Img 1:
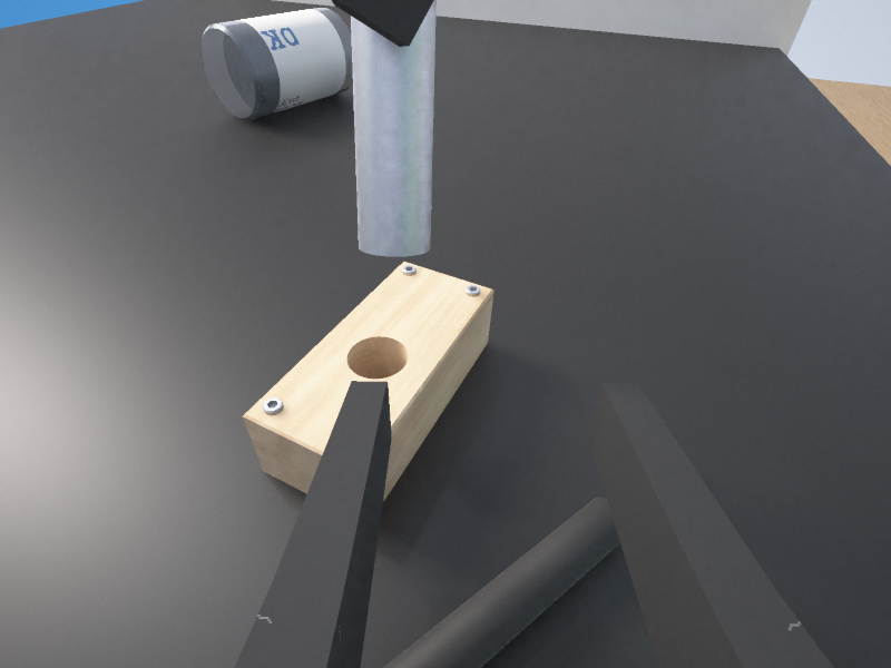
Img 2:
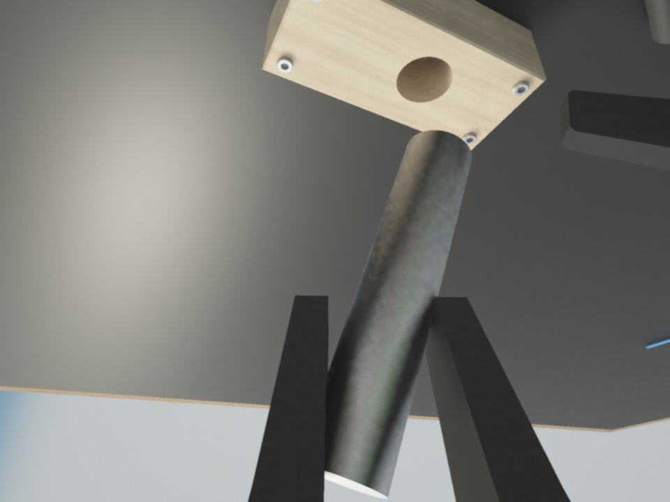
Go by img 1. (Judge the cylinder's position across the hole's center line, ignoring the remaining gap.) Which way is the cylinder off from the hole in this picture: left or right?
right

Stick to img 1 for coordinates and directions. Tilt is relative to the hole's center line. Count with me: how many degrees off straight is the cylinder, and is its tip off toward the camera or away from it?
17.9 degrees, toward the camera.

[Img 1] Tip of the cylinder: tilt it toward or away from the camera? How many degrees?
Away, 17.9°

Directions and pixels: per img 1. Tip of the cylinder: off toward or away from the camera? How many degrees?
Toward, 17.9°

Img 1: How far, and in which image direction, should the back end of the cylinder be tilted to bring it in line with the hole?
2.6° to the left
